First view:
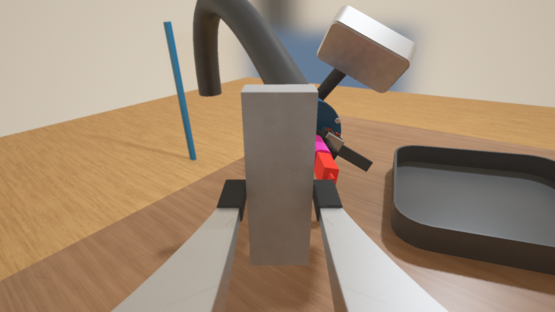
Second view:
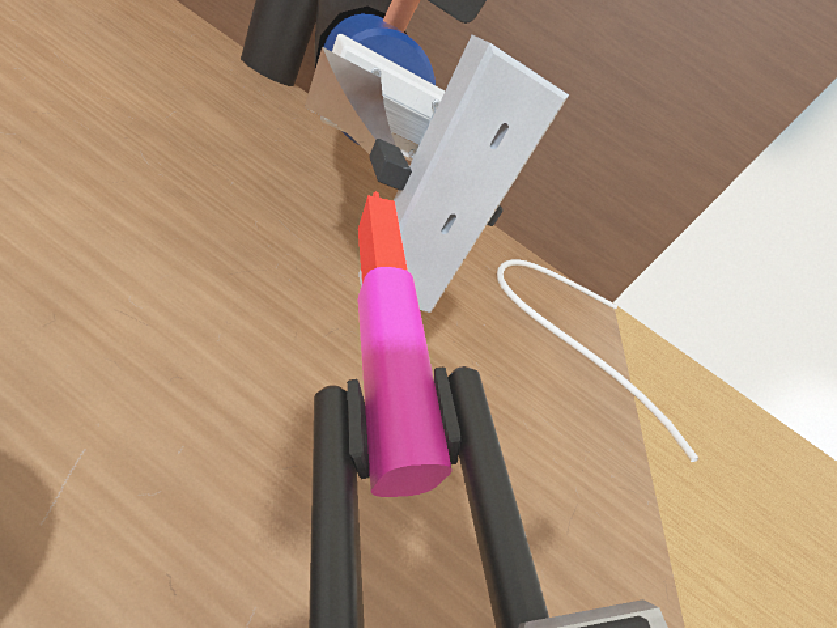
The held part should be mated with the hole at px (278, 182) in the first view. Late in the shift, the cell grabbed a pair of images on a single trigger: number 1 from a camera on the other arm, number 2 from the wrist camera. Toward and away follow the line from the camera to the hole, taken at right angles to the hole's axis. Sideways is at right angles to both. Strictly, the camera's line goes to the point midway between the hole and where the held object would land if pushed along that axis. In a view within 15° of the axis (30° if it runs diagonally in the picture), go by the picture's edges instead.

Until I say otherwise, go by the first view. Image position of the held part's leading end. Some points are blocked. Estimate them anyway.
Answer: x=332, y=184
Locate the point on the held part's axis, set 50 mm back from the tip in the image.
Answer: x=319, y=156
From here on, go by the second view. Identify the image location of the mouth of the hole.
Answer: x=448, y=224
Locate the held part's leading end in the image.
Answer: x=373, y=201
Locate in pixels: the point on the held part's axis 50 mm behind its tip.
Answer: x=390, y=330
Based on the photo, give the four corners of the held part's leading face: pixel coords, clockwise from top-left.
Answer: x=374, y=190, x=379, y=192, x=373, y=210, x=368, y=209
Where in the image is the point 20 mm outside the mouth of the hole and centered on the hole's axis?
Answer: x=467, y=257
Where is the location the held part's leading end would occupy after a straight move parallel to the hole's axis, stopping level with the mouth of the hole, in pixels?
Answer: x=373, y=200
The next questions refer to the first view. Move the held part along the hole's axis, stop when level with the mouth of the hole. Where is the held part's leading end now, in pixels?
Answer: x=332, y=184
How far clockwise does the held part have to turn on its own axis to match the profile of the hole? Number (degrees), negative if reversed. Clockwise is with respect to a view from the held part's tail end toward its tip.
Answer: 9
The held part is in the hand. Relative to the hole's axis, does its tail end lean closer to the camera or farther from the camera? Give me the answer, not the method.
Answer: Farther
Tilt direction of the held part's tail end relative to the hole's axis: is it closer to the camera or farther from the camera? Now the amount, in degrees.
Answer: Farther, 9 deg
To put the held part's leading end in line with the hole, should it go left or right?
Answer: Left
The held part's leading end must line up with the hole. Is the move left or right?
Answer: Left
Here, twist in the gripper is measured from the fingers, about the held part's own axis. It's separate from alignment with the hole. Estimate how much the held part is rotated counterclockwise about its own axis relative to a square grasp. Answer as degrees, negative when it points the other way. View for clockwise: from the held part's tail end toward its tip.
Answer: -22
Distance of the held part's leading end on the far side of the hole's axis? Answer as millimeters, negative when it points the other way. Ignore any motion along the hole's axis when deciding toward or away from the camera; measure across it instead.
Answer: 5.8
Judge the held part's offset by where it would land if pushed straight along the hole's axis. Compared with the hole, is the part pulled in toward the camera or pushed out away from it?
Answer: Pushed out
